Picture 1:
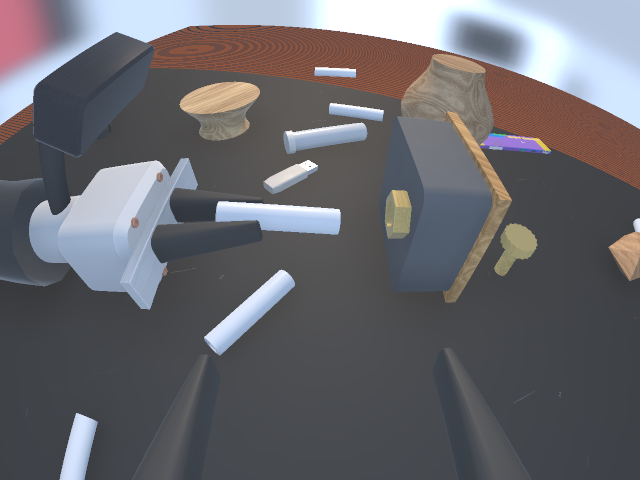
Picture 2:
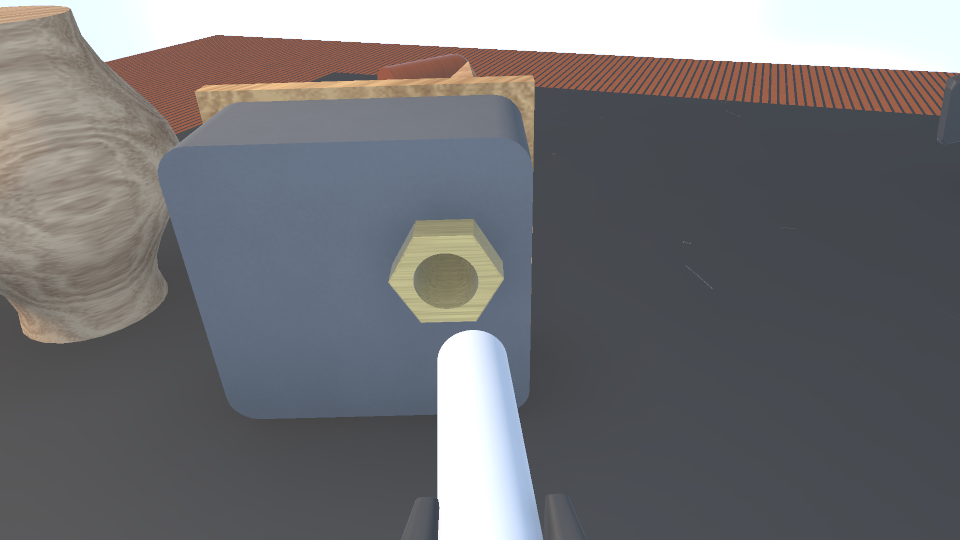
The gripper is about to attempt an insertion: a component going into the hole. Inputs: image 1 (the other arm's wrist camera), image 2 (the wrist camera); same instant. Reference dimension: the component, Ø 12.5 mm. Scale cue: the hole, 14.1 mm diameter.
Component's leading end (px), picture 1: [337, 221]
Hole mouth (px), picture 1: [389, 214]
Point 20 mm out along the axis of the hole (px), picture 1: [350, 213]
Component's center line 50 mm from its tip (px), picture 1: [234, 215]
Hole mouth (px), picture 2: [445, 281]
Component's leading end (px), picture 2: [472, 360]
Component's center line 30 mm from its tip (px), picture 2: [483, 478]
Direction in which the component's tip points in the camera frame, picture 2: [-0.06, -0.40, 0.92]
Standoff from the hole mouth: 26 mm
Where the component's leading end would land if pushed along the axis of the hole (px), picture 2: [472, 283]
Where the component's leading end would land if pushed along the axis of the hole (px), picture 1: [390, 223]

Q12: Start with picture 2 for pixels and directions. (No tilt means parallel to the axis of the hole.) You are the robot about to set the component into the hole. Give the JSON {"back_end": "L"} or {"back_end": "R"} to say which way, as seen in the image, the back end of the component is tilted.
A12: {"back_end": "R"}

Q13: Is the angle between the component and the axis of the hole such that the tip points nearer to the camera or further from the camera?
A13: Further

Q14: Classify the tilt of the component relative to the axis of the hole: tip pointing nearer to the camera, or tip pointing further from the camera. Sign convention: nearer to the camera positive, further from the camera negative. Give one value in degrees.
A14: -7

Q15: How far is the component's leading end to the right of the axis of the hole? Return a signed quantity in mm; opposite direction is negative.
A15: +6

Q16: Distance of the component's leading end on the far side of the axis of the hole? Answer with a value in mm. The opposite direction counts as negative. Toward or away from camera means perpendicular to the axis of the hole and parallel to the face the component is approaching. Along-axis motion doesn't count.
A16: 0
